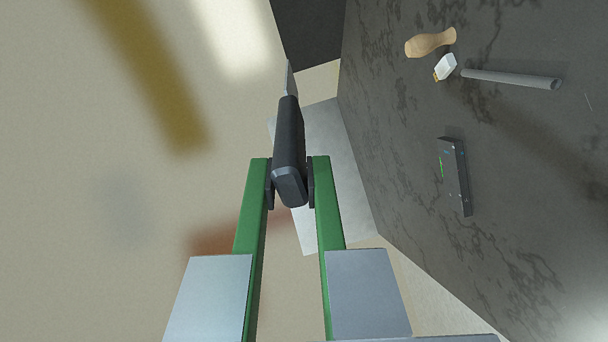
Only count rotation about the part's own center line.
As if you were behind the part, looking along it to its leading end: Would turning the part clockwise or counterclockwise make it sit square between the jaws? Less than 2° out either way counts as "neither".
clockwise
